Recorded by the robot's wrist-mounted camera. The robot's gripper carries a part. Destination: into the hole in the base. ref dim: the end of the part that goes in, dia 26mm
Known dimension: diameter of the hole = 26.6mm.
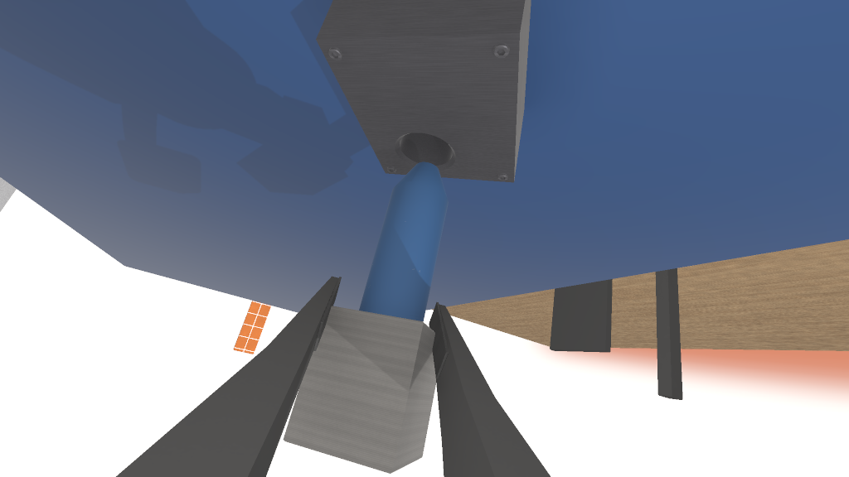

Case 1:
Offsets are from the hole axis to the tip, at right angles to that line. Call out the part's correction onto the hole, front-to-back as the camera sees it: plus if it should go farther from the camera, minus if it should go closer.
+5 mm

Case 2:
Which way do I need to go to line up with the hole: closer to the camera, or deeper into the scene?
Deeper into the scene.

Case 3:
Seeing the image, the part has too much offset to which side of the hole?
The right

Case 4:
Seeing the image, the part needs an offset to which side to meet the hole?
The left

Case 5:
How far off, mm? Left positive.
-3 mm
